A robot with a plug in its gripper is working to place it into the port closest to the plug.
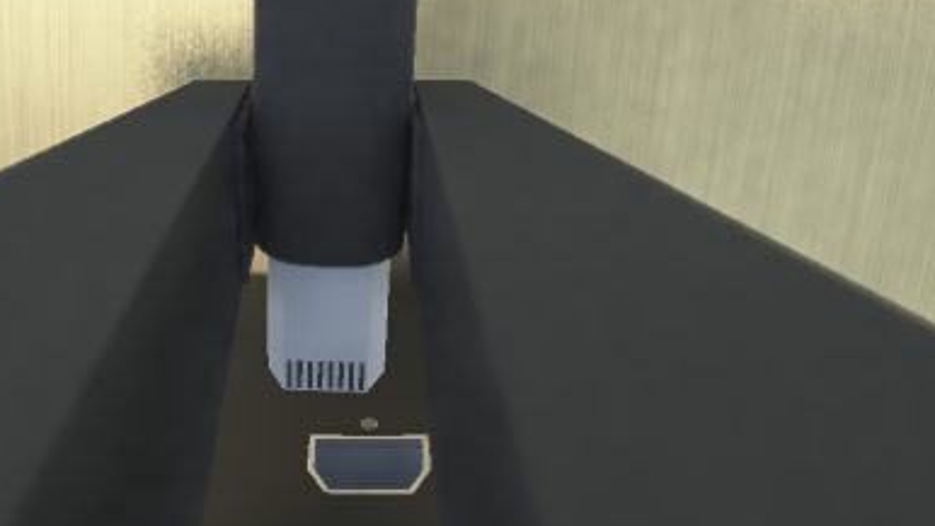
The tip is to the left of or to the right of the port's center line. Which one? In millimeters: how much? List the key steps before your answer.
Tip at (326, 365), port at (368, 463)
Gap along the axis ≈ 13.1 mm
Pushed straight in, it lands at (327, 463)
Its miss has a component of 41.1 px left
Scale that way ≈ 8.97 px/mm
Offset = 41.1 / 8.97 = 4.6 mm
So: Left, 4.6 mm
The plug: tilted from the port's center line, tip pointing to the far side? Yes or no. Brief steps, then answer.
If it were straight, the plug would be seen about 59° from end-on
It's seen about 55° from end-on
Its tail end leans 59 - 55 = 4° to the near side, so its tip points to the far side
So: Yes
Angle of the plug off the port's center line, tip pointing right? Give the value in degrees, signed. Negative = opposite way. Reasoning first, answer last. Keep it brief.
Tip at (326, 365)
30 mm back along its center line: (332, 105)
If it were straight, that would be at (323, 97)
The difference has a component of 9.8 px right
At about 10.43 px/mm, that's 9.8 / 10.43 = 0.9 mm
Its tail end leans asin(0.9 / 30) = 2° that way, so its tip points left
So: -2
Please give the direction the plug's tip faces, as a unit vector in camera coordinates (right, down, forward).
[-0.03, 0.96, 0.28]
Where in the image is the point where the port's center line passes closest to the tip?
(369, 365)
